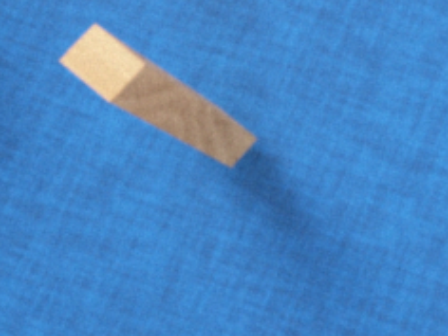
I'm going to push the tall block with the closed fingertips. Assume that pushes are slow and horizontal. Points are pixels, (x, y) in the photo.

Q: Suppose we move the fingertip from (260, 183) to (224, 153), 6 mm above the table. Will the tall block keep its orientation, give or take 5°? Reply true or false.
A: false
